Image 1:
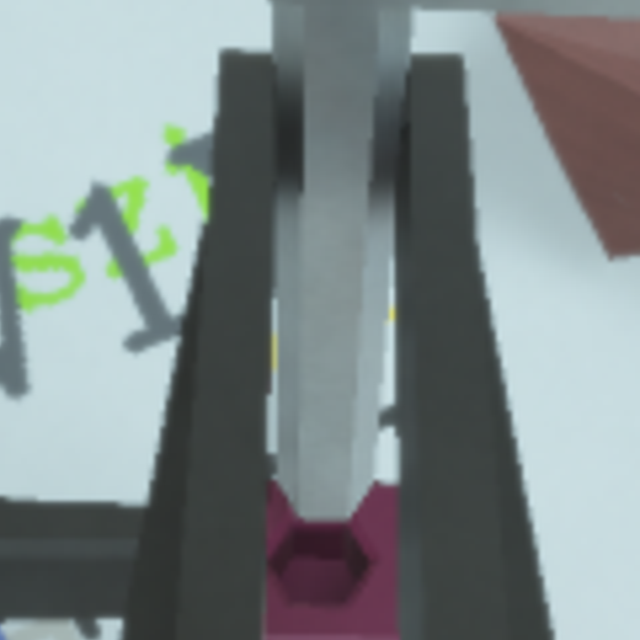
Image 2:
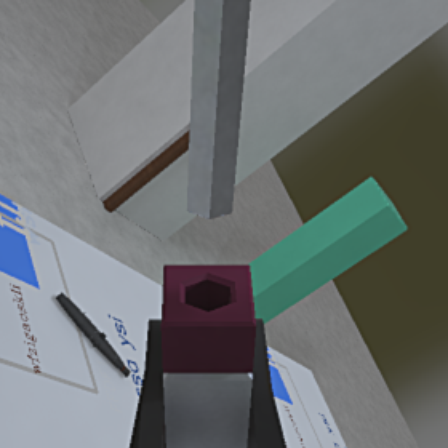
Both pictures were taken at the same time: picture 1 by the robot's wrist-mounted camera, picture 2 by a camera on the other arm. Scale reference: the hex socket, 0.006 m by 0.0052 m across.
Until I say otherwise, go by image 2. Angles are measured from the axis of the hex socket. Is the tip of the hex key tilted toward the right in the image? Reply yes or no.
no
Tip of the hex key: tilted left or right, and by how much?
Left by 2°
